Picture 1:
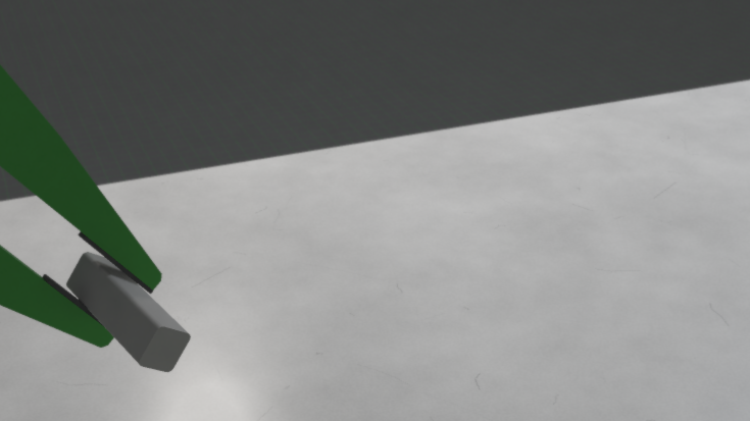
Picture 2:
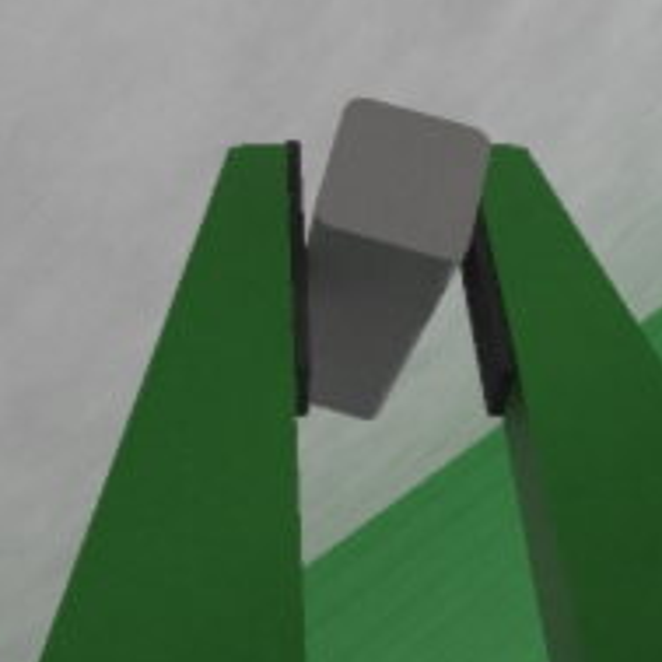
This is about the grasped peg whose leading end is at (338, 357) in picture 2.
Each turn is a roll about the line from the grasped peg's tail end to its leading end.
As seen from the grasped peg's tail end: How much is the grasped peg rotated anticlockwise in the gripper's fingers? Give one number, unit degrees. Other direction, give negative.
-16.4

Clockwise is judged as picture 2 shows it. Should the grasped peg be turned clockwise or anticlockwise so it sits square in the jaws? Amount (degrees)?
anticlockwise, 16.4°
